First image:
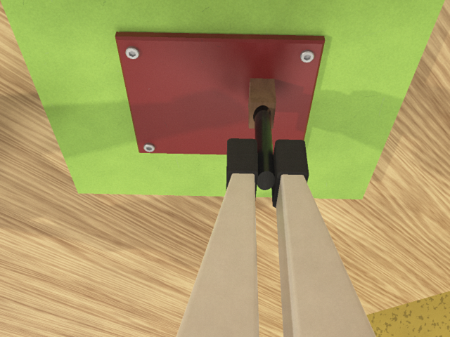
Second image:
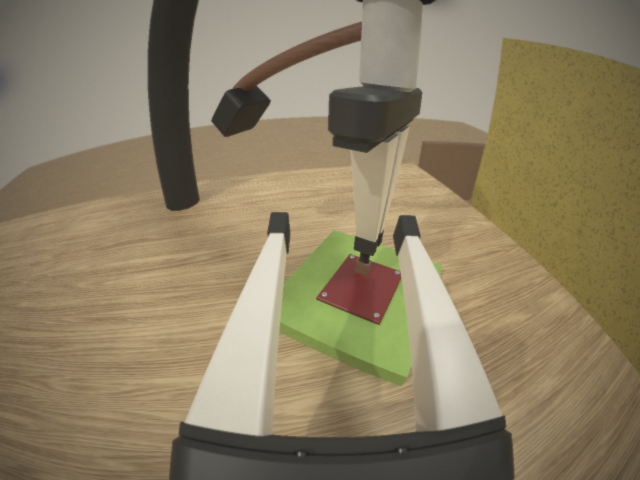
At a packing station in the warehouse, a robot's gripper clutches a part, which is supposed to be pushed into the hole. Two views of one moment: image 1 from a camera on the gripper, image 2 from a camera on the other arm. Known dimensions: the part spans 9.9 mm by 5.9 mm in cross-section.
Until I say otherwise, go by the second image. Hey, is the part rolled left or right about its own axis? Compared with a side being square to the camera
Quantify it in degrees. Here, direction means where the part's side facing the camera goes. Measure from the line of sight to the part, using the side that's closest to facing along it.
Hard to tell from this view: probably between 31 degrees left and 4 degrees right. I'd look again from closer, or from another side.
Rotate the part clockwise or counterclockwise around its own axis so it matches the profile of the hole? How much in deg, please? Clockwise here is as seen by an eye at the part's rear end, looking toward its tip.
0 degrees
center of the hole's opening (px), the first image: [262, 116]
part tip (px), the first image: [262, 120]
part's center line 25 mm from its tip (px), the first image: [265, 174]
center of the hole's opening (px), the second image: [363, 261]
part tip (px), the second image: [364, 259]
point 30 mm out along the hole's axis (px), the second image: [367, 235]
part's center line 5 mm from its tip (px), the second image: [364, 255]
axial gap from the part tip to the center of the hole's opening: 2.2 mm
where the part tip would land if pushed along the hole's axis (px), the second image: [364, 261]
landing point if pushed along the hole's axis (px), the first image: [262, 116]
